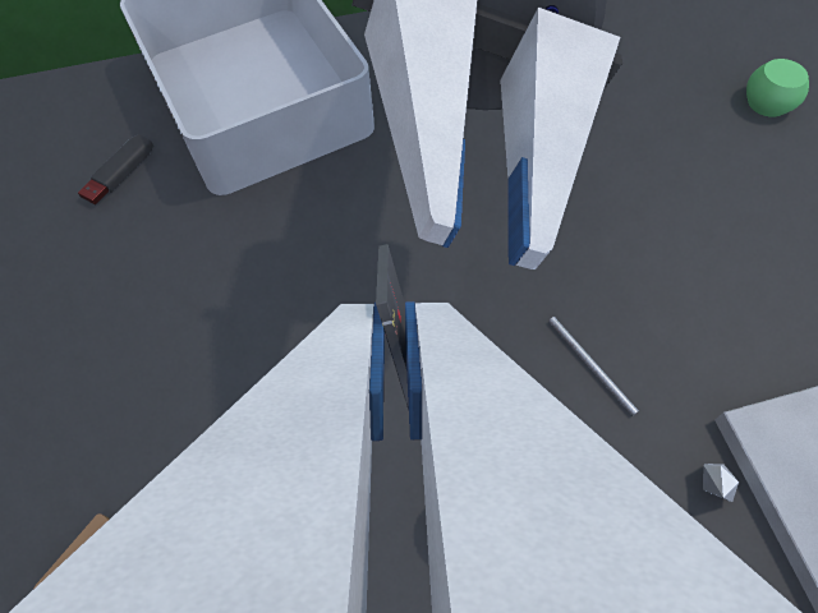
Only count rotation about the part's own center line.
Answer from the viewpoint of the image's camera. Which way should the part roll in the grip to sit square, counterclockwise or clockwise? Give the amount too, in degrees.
Clockwise, 14°
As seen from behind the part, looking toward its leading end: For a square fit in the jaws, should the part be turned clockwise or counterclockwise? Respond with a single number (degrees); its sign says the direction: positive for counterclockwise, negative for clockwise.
-14
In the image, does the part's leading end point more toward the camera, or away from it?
Away
